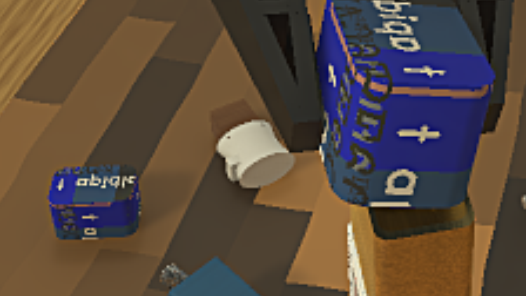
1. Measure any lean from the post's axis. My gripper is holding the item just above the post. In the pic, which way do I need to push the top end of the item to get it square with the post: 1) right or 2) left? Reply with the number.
2

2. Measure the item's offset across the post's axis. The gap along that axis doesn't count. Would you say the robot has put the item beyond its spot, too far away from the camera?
No

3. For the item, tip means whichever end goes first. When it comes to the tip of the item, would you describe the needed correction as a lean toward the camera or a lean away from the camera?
Away

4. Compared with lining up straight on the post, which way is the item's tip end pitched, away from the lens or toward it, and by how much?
Toward the lens, 13°

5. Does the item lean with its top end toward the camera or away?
away

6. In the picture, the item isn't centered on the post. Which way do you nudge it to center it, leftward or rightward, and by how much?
Rightward, 4.1 mm

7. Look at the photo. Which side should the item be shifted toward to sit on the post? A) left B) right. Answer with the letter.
B
